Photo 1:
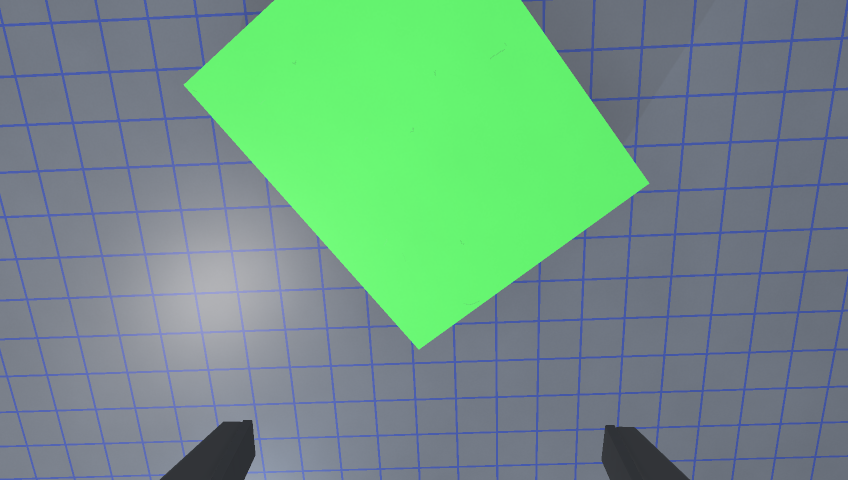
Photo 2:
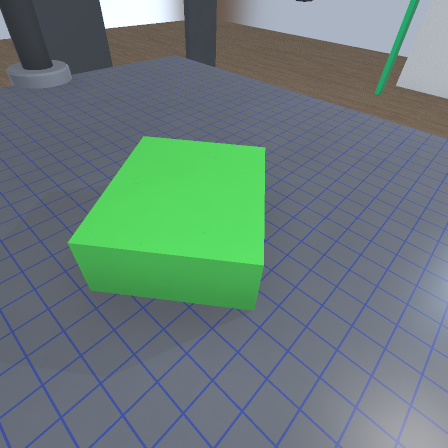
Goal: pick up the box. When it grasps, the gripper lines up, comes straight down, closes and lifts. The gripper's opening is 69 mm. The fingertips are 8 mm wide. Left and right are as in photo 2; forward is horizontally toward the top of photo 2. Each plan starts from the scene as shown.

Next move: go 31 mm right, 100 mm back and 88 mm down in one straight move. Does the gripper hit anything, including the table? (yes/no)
no

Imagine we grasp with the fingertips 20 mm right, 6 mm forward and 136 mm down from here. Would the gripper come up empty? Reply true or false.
true

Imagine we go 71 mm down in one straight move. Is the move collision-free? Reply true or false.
true
